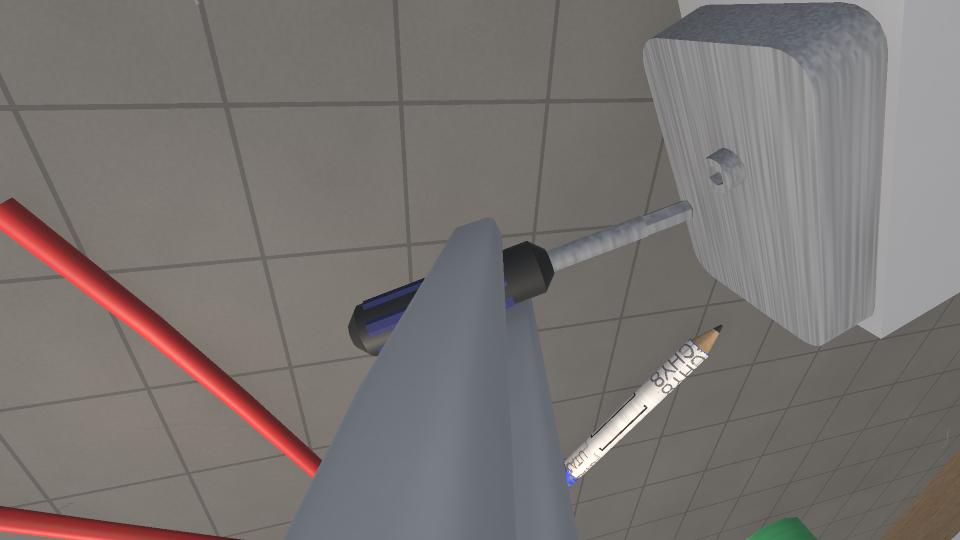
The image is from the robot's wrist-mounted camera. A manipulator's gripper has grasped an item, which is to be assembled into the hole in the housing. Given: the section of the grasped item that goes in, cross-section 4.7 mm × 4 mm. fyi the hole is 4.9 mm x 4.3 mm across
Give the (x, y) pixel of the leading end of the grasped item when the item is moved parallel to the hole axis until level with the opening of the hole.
(721, 188)

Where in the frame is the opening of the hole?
(714, 175)

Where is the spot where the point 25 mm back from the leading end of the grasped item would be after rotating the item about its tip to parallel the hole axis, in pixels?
(585, 272)

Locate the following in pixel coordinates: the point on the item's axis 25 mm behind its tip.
(575, 251)

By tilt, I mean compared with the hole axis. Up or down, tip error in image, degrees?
Down 11°

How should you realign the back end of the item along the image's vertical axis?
Tilt it down

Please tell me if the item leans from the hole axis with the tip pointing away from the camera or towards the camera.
Away

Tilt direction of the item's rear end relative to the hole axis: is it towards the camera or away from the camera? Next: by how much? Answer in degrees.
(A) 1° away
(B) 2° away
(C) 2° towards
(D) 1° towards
C

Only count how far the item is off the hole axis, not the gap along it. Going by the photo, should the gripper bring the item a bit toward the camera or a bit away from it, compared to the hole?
A bit toward the camera, 0.8 mm.

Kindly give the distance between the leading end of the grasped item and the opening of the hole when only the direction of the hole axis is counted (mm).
8.0

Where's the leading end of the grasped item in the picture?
(688, 209)
